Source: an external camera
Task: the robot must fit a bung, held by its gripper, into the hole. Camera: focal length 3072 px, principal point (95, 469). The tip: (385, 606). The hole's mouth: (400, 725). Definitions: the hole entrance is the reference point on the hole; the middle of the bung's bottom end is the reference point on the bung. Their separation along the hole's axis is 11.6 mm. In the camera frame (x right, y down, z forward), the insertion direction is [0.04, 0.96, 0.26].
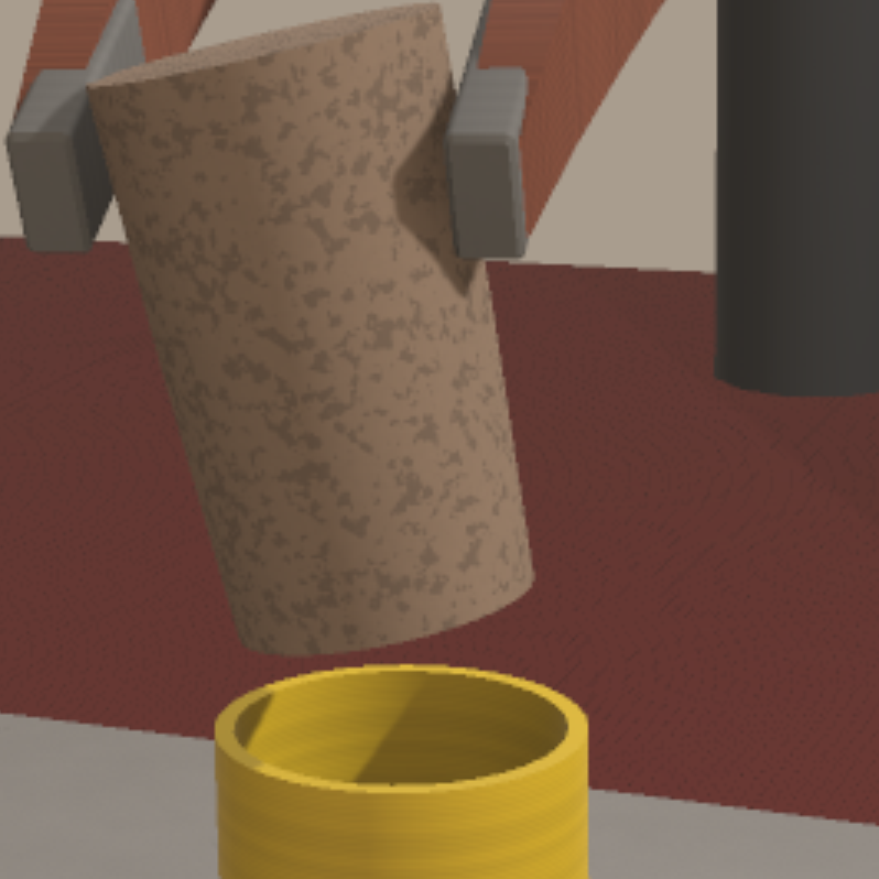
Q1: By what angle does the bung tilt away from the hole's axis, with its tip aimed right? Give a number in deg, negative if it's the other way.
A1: 10.9
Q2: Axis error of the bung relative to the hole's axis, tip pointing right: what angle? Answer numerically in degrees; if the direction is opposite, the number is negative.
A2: 10.9
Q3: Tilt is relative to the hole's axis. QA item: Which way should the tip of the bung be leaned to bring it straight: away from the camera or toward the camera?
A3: The tip should be leaned 3.4° away from the camera.
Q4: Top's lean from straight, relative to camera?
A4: 3.4° away from the camera.
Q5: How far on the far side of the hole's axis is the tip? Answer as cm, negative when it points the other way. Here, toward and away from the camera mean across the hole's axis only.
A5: -0.41
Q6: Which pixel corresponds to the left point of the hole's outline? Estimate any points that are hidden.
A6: (233, 727)
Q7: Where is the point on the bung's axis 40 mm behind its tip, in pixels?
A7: (277, 115)
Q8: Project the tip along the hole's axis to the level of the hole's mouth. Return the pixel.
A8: (388, 742)
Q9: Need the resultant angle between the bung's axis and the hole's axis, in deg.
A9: 11.4°
